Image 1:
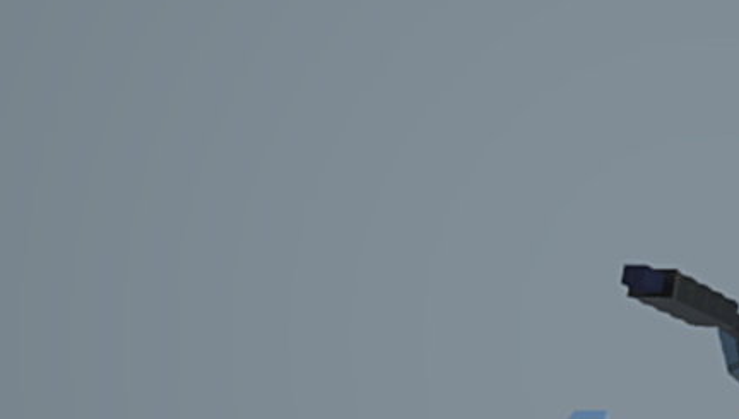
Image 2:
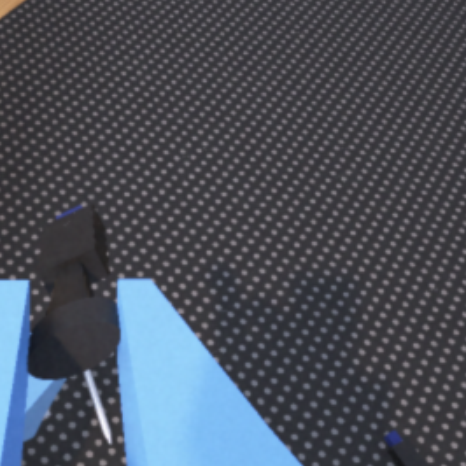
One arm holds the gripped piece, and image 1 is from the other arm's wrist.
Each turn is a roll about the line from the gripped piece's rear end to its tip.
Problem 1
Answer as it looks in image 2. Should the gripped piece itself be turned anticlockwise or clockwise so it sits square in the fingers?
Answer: Clockwise

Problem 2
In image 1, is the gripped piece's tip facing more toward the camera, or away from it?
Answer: Toward

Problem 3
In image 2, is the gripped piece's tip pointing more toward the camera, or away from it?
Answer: Away
